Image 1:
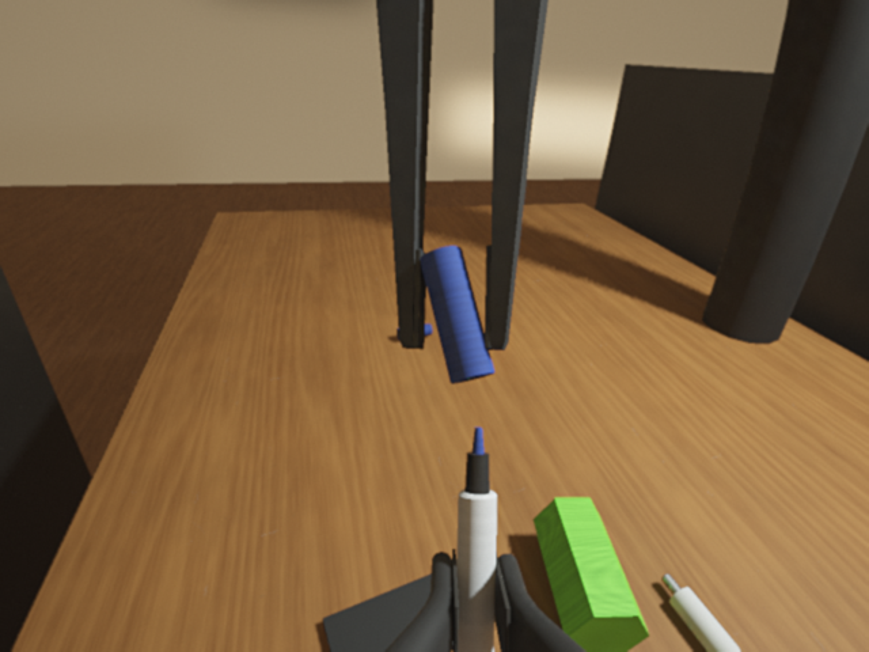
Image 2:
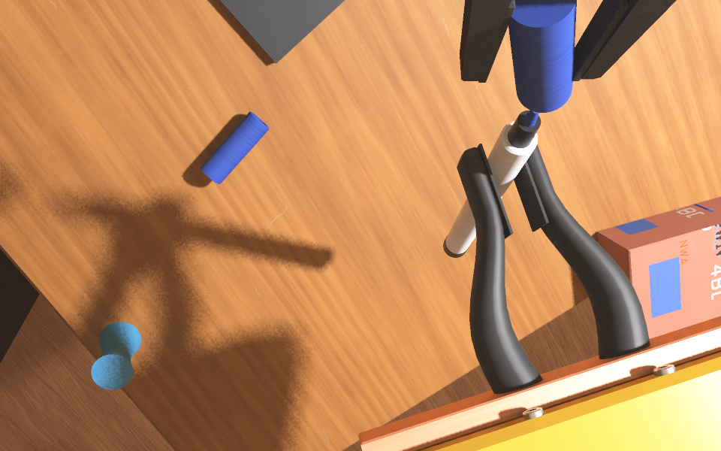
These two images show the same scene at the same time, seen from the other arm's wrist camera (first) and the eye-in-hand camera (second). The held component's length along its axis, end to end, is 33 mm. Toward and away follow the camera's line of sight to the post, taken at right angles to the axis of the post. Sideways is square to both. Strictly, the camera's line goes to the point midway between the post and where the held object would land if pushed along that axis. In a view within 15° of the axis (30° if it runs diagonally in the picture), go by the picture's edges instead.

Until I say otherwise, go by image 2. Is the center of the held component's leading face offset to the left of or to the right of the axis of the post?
Left
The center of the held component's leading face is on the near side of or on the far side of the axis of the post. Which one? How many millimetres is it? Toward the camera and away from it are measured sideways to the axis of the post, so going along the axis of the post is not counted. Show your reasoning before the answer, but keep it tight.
Image 2: leading end at (544, 88), post at (535, 109)
Image 1: leading end at (472, 378), post at (478, 427)
Let g be the gap along the axis, d the offset away from image 2's camera, and s the offset to the right in image 2
s ≈ -0.8 mm
In image 2 it looks 4.5 mm out along the axis: 0.49 g + 0.87 d = 4.5
In image 1 it looks 11.7 mm out along the axis: 1.0 g + 0.07 d - 0.07 s = 11.7
Solving: g = 11.7 mm, d = -1.4 mm
So: Near side, 1.4 mm
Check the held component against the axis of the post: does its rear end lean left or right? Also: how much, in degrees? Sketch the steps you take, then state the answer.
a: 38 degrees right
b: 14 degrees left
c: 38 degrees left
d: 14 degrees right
Leading end at (544, 88)
30 mm back along its center line: (541, 5)
If it were straight, that would be at (593, 2)
The difference has a component of 43.8 px left
At about 6.12 px/mm, that's 43.8 / 6.12 = 7.2 mm
Its rear end leans asin(7.2 / 30) = 14° that way, so its leading end points right
So: b
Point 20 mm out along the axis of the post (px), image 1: (479, 345)
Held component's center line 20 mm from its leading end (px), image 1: (452, 301)
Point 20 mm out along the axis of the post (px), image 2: (562, 64)
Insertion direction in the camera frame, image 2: [-0.01, 0.27, 0.96]
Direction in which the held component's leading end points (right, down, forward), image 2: [0.27, 0.27, 0.93]
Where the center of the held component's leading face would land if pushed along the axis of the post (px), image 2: (529, 113)
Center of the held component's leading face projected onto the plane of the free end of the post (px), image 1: (471, 427)
